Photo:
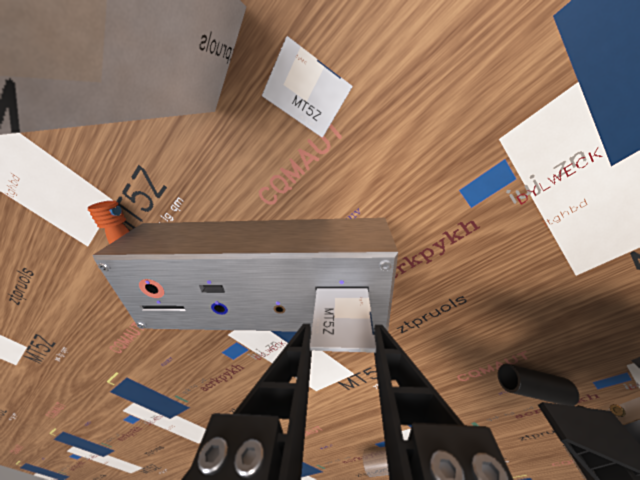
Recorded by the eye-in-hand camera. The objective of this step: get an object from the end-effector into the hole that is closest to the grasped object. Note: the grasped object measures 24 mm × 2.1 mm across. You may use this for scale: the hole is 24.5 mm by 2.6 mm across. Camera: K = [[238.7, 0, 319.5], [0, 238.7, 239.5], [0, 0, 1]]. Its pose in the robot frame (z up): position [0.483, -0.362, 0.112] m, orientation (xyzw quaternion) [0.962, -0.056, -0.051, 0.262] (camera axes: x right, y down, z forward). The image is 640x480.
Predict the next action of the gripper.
It's lined up and straight, so slide it straight in.
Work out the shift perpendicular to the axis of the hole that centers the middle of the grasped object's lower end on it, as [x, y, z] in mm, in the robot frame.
[-0.1, 0.1, 0.0]
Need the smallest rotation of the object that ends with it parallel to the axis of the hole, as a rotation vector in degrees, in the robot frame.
[0, 0, 0]
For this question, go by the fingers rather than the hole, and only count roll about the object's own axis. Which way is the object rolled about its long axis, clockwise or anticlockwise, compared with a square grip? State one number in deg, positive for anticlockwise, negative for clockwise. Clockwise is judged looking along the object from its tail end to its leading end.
0
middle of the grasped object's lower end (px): [342, 289]
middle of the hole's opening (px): [341, 289]
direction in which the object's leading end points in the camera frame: [0.07, -0.51, 0.86]
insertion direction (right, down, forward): [0.07, -0.51, 0.86]
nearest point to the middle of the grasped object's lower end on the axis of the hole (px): [341, 289]
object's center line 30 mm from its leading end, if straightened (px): [342, 345]
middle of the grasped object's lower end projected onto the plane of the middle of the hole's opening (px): [342, 289]
